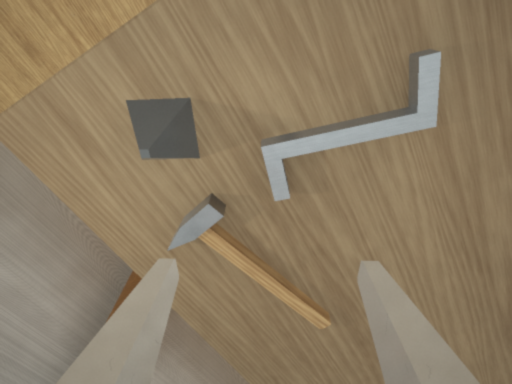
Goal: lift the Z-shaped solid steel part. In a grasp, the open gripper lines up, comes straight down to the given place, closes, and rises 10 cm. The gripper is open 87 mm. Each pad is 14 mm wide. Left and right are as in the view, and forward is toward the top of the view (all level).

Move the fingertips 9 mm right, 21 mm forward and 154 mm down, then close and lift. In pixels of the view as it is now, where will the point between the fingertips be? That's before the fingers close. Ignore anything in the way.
[278, 122]

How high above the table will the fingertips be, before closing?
4 mm

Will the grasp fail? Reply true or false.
true

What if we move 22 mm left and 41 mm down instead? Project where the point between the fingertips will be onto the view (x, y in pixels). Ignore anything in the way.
[230, 216]

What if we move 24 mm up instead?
[267, 312]
